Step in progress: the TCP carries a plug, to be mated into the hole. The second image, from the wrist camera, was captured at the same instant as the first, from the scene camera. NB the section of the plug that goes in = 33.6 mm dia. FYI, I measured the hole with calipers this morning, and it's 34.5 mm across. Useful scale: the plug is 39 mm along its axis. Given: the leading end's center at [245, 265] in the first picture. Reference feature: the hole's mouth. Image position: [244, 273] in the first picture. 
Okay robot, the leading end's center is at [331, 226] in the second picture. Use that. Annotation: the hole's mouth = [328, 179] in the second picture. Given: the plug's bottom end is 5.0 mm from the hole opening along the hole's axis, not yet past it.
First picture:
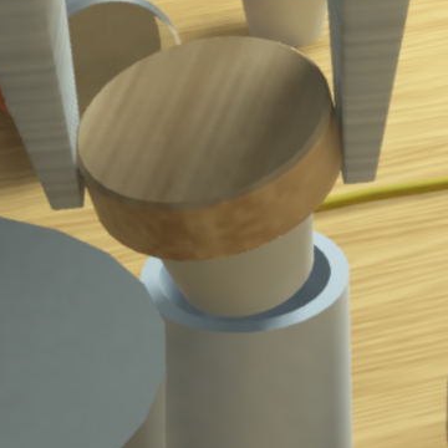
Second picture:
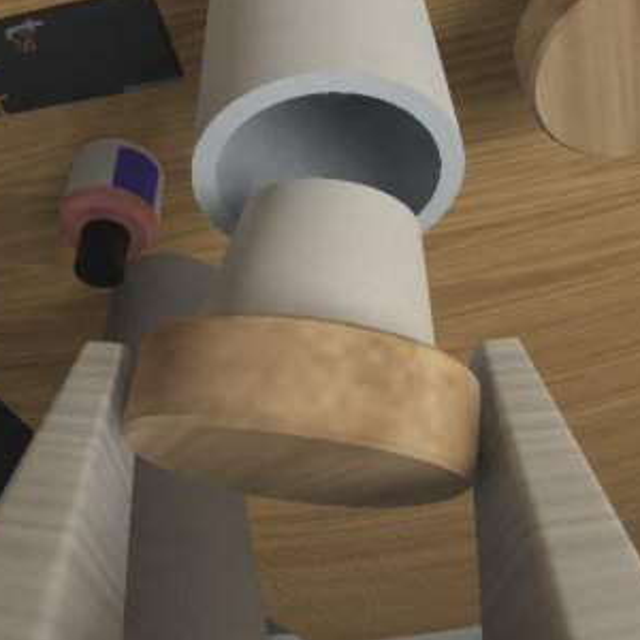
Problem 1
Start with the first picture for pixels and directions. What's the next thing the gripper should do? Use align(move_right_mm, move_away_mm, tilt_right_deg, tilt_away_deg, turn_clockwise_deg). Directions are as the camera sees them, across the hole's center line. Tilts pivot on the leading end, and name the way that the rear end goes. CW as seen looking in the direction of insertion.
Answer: align(-0.3, 5.3, 9, 12, 0)
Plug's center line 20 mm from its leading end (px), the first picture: [223, 191]
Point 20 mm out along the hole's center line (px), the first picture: [239, 185]
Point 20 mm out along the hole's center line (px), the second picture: [336, 284]
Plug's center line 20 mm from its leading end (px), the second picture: [313, 348]
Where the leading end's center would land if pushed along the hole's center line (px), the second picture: [329, 202]
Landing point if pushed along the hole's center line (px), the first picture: [246, 287]
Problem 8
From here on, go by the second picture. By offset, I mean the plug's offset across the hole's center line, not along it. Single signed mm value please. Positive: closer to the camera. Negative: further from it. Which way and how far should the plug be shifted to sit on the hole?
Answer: 5
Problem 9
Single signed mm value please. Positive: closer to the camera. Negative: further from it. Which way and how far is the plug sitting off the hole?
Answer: -5
